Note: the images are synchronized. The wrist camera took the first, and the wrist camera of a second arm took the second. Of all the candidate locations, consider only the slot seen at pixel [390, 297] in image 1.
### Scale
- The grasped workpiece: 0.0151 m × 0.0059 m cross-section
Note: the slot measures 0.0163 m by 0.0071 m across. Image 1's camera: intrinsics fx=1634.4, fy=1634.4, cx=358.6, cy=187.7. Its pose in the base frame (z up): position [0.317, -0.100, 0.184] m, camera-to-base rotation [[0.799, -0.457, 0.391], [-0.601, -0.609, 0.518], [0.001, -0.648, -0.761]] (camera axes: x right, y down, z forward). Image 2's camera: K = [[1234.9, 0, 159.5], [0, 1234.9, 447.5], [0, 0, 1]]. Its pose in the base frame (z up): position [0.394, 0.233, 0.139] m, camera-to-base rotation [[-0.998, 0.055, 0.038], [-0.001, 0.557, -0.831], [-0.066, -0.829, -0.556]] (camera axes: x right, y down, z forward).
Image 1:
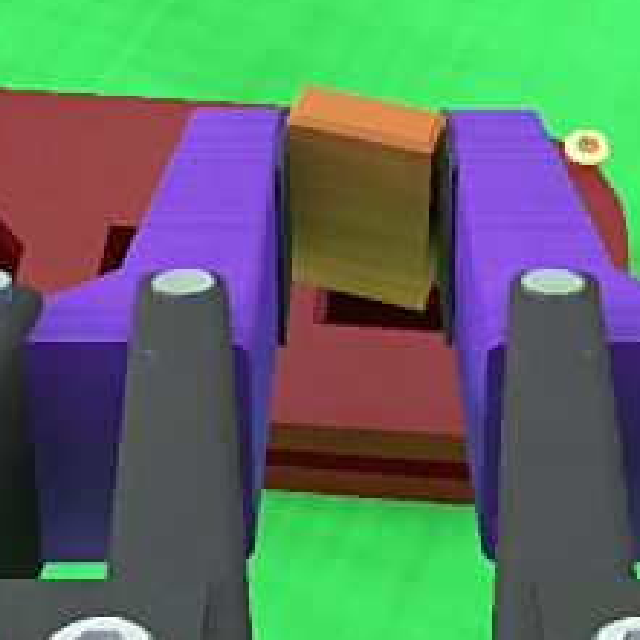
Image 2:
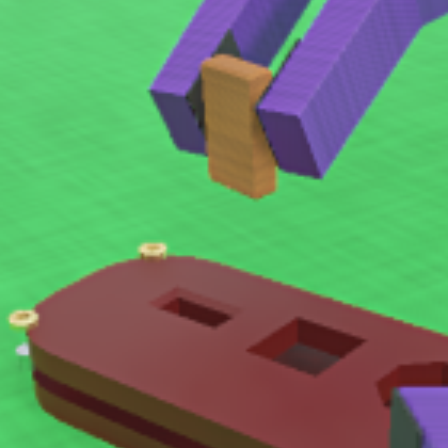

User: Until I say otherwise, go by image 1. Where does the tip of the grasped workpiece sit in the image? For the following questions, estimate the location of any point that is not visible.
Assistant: (364, 280)

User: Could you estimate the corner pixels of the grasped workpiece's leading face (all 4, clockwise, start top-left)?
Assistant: (311, 252), (428, 279), (418, 309), (299, 281)

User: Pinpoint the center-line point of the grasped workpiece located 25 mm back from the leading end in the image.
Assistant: (366, 120)

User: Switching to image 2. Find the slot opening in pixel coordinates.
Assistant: (195, 306)

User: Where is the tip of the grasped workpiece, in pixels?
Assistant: (242, 187)

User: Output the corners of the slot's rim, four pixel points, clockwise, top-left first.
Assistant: (156, 303), (177, 290), (235, 310), (214, 323)

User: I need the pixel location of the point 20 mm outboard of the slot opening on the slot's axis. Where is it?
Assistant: (190, 219)

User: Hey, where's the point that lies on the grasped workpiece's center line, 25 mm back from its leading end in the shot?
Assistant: (235, 69)

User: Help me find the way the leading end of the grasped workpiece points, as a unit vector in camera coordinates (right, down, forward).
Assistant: [0.10, 0.81, 0.58]

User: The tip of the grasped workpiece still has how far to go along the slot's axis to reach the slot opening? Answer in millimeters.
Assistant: 22.4 mm

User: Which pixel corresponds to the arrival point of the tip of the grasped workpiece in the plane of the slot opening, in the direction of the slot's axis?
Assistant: (245, 284)

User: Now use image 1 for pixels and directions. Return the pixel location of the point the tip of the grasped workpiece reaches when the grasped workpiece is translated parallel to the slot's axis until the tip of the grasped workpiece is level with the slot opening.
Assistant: (363, 391)

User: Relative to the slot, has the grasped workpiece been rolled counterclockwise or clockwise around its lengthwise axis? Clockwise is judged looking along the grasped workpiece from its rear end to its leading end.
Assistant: clockwise

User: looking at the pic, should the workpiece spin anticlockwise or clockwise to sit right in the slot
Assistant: anticlockwise

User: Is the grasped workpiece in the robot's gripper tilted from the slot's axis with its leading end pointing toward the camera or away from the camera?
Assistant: toward

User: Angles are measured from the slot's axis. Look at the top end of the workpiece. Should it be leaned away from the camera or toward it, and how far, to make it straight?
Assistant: Toward the camera, 2 degrees

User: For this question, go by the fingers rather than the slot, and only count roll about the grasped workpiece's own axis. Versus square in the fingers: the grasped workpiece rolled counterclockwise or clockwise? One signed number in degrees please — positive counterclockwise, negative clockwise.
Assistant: -17

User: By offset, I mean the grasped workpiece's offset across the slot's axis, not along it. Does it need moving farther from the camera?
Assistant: Yes.

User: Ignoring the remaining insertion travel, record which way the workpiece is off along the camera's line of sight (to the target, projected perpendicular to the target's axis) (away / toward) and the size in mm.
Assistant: Toward, 14.3 mm

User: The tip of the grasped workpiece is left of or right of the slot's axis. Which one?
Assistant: left

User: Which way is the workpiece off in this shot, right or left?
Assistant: It's off to the left.
